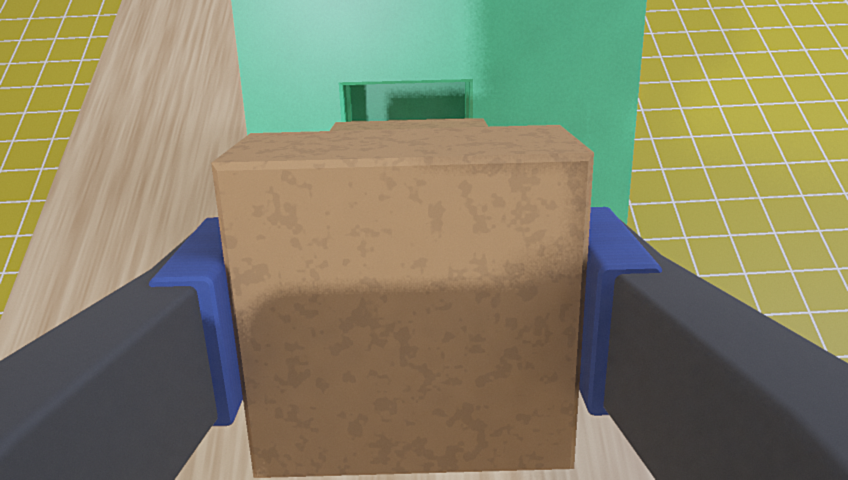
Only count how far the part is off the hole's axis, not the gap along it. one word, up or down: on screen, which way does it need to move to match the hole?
up

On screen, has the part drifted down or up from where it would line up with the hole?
Down

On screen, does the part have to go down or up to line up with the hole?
Up

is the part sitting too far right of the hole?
yes

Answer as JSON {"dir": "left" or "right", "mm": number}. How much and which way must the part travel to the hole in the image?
{"dir": "left", "mm": 2}

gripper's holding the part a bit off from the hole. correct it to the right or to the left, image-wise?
to the left
